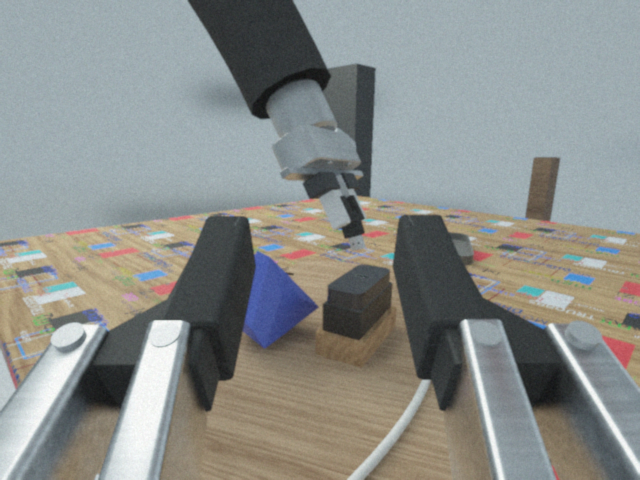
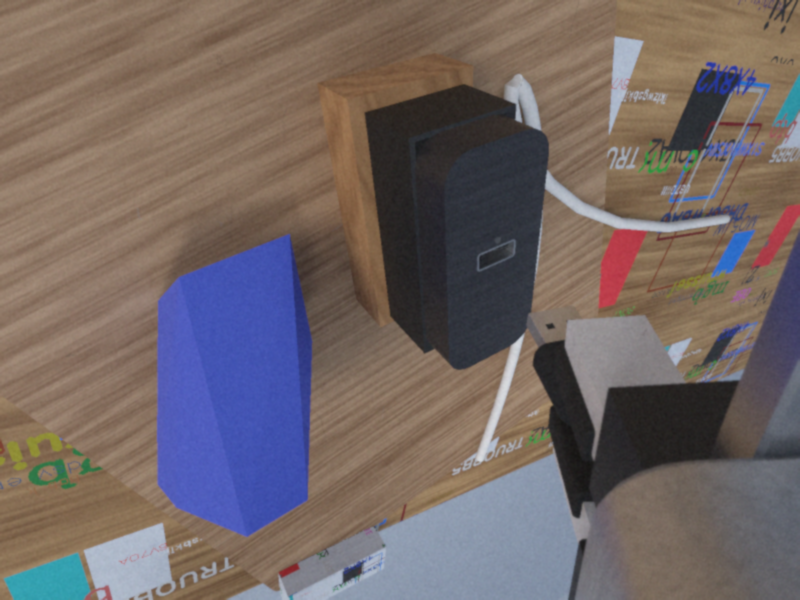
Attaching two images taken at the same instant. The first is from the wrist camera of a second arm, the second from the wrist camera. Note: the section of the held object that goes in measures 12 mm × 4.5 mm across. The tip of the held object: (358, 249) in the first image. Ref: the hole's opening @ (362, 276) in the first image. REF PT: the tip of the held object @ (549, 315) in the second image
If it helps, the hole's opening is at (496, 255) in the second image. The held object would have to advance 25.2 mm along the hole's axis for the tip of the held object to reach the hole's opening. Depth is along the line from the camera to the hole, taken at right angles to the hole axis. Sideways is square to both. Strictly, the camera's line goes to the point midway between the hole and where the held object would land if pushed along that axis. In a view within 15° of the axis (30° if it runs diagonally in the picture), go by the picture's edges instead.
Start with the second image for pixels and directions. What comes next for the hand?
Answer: Swing the held object's back end 16 degrees toward the top of the picture and 11 degrees away from the viewer, pivoting on its leading end. Move the held object 4.4 mm toward the top of the picture. Then slide it straight in.

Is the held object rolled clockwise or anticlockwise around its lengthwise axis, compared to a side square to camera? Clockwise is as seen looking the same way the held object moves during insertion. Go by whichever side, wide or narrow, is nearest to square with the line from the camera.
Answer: Clockwise
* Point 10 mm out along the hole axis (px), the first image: (363, 265)
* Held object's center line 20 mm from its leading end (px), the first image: (352, 227)
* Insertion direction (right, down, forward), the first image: [-0.01, 0.97, 0.25]
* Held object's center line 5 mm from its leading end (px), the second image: (557, 328)
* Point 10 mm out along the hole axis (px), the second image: (520, 272)
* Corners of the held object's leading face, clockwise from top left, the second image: (528, 312), (573, 304), (570, 317), (525, 325)
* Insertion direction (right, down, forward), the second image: [-0.51, -0.53, 0.68]
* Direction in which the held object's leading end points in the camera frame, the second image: [-0.20, -0.67, 0.72]
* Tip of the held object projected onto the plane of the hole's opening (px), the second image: (486, 267)
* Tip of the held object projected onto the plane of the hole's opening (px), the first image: (357, 276)

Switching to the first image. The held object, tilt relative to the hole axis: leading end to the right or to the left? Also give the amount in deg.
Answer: Right, 19 degrees

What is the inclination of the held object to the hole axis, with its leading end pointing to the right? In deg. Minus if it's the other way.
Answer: 19
